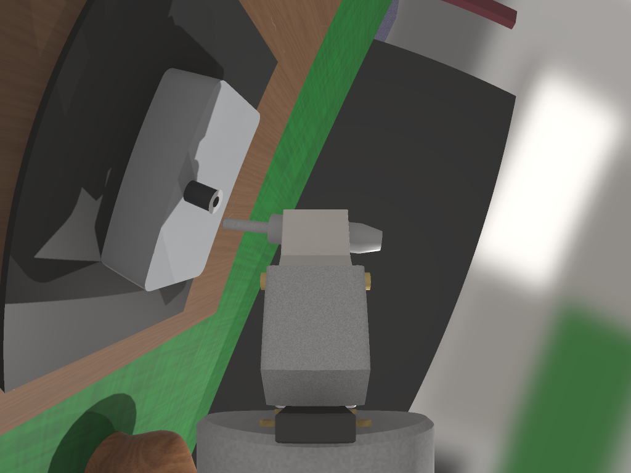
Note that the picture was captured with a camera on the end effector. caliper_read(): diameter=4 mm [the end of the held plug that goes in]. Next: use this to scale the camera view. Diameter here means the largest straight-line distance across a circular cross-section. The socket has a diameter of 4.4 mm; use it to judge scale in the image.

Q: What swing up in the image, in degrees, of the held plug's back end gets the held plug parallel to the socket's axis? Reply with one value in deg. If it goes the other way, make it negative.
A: -16.0
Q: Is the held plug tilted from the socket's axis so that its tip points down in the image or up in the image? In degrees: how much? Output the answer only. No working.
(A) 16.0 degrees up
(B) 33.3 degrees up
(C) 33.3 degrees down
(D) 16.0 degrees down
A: D
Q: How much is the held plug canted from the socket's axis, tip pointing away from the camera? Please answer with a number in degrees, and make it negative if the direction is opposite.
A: -0.8
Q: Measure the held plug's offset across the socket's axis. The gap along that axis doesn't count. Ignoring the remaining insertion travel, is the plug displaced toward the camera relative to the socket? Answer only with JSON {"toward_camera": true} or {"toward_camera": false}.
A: {"toward_camera": true}
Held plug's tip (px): (223, 223)
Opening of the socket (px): (215, 201)
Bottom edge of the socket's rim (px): (213, 207)
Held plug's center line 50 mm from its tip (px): (363, 238)
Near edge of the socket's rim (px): (213, 200)
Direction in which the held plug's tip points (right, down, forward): [-0.99, -0.11, 0.10]
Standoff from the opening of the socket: 6.9 mm
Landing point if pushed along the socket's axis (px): (207, 216)
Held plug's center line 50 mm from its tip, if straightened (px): (352, 278)
